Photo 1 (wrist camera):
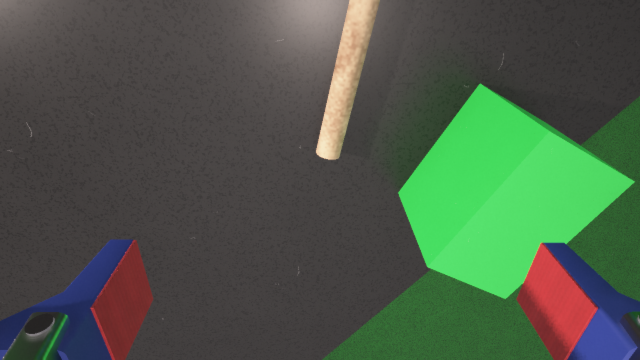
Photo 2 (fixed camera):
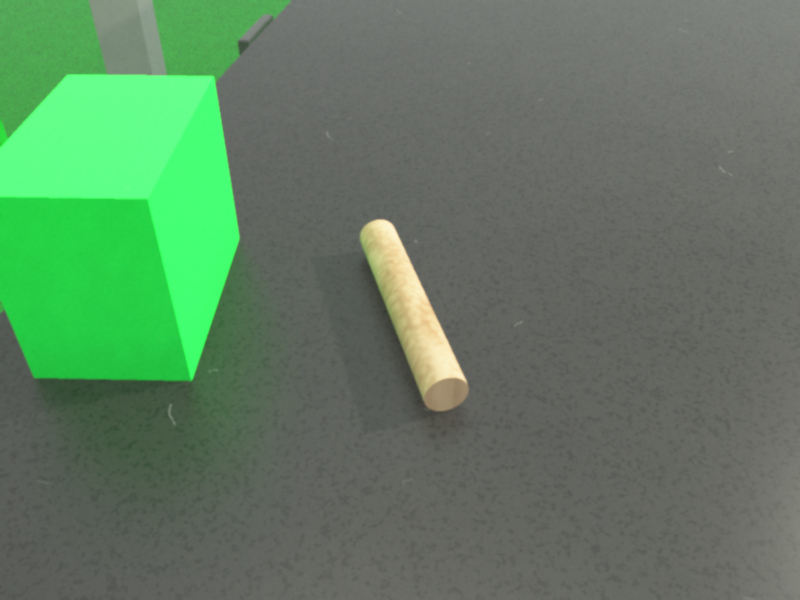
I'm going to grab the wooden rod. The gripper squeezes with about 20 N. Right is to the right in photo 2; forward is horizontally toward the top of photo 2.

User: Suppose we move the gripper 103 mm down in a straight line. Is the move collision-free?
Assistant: Yes.
